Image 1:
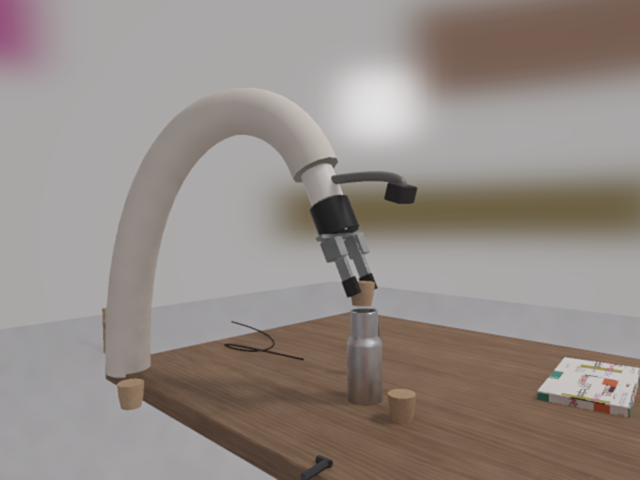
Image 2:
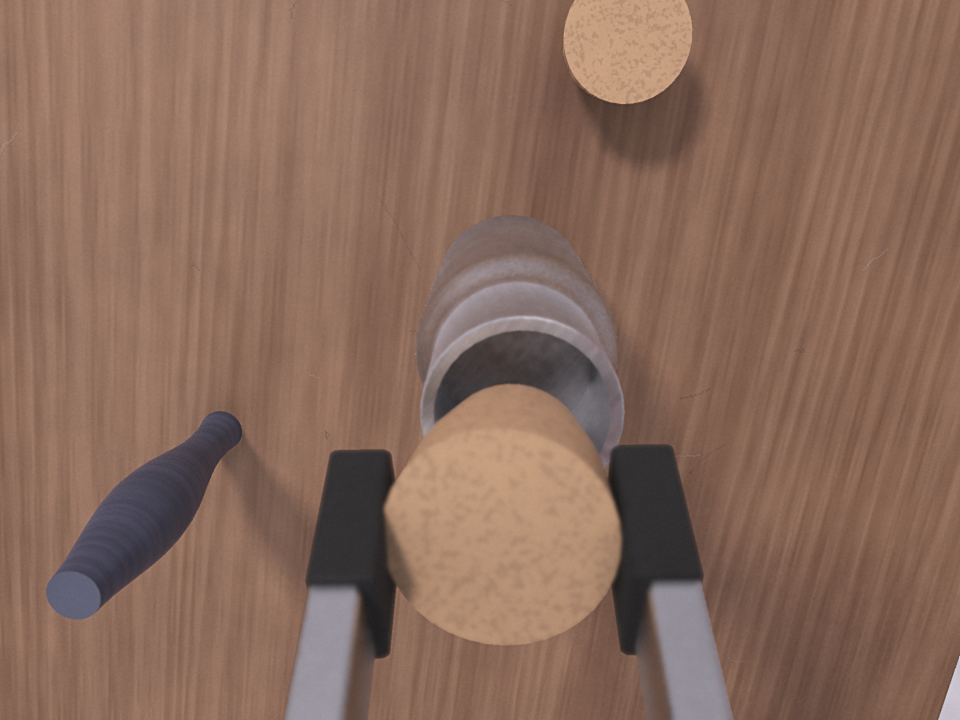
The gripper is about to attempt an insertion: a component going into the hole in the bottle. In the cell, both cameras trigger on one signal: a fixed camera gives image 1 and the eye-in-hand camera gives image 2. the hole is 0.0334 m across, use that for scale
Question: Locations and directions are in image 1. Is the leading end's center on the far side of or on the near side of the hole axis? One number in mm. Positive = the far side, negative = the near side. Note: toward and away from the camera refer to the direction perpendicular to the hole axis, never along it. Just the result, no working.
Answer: 4

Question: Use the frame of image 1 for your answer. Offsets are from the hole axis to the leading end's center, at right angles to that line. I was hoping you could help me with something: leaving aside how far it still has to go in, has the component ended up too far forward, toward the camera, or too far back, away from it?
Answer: back

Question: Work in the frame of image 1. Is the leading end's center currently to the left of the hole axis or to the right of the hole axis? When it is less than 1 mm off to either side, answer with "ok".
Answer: Left

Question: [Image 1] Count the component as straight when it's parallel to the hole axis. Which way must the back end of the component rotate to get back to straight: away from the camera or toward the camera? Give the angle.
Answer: Toward the camera, 4°

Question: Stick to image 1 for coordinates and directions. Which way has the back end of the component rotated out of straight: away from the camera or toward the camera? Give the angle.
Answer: Away from the camera, 4°

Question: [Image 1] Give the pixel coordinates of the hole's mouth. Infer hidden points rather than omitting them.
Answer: (363,310)

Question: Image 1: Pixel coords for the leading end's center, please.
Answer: (361,305)

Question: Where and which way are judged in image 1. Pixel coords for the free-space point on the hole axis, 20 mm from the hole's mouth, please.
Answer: (363,296)

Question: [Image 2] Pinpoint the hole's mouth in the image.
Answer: (522,416)

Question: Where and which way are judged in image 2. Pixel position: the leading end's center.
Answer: (512,453)

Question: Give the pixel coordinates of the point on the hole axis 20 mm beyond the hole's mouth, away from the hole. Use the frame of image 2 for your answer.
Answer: (525,457)

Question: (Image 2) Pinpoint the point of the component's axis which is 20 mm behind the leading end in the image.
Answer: (505,501)

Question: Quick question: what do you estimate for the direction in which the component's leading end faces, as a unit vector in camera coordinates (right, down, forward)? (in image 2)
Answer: [0.09, -0.27, 0.96]

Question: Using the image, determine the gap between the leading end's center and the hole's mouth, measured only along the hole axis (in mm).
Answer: 6

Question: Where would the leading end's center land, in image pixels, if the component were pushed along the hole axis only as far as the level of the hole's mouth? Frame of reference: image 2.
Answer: (511,440)

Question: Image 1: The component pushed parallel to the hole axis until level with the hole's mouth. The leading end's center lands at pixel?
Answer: (361,310)

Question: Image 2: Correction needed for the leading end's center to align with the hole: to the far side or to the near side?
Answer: Near side

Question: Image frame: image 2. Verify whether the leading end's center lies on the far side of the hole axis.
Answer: Yes
